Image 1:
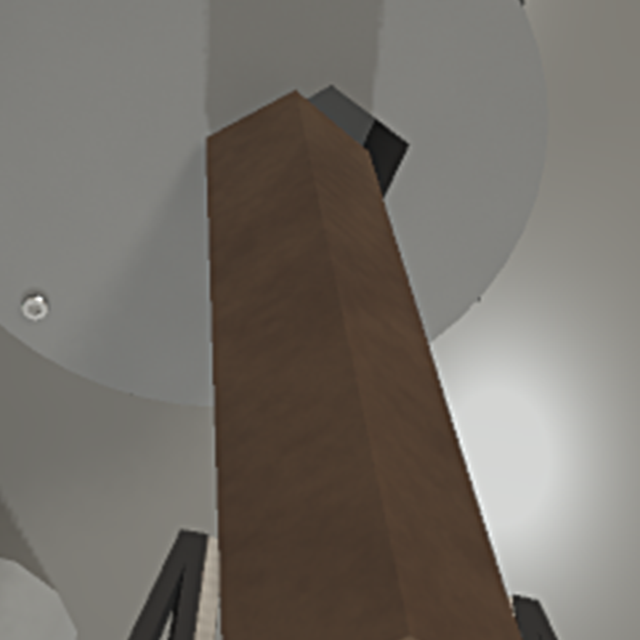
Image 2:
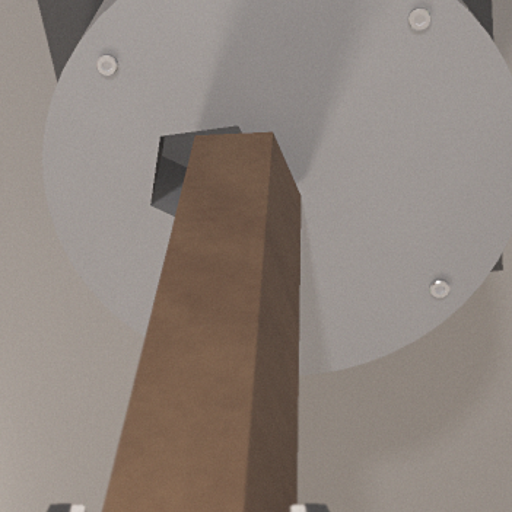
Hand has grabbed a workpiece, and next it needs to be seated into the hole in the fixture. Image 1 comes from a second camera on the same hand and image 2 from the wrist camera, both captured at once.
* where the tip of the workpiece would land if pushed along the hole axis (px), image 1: [284, 162]
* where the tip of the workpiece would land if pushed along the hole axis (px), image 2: [238, 176]
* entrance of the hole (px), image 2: [207, 179]

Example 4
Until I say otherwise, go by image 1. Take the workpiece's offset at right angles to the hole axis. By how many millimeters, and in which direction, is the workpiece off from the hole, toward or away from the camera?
1.0 mm toward the camera

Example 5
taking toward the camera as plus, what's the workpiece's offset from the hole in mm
+1.0 mm
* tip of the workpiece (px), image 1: [284, 169]
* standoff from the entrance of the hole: 2.5 mm
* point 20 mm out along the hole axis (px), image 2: [203, 219]

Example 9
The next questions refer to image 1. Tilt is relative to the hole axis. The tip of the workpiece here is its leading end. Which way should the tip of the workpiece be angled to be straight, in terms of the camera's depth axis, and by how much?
Toward the camera, 2°
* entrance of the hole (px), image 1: [324, 164]

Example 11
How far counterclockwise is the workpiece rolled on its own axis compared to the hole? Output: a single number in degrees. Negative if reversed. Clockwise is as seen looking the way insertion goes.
-4

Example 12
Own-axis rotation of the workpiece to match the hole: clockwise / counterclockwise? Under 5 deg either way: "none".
none
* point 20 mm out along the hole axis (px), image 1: [330, 222]
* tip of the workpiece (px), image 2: [238, 181]
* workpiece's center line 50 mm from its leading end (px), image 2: [220, 309]

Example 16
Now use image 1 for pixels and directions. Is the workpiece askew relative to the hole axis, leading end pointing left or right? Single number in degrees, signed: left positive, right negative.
3

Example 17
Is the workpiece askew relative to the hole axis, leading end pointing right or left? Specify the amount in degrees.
left, 3 deg

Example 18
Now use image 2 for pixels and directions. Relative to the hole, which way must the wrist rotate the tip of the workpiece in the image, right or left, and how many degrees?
Left, 2 degrees
